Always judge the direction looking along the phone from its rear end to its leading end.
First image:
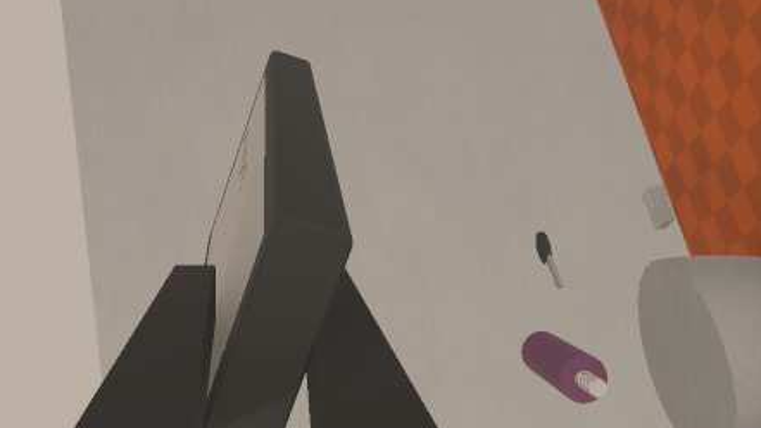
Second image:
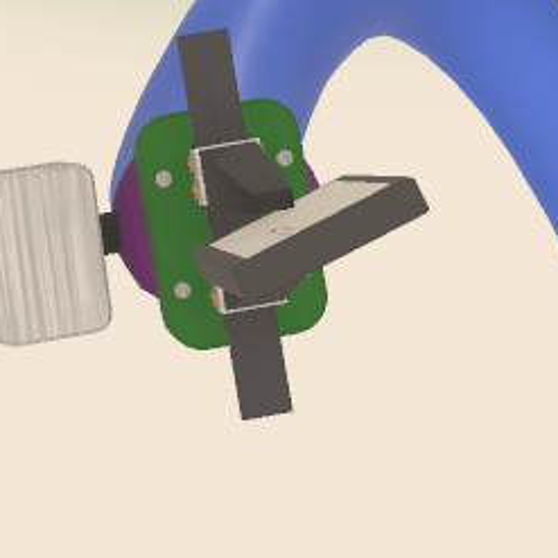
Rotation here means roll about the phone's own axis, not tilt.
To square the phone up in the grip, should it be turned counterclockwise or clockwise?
Counterclockwise
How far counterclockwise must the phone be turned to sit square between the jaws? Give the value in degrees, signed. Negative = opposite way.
17
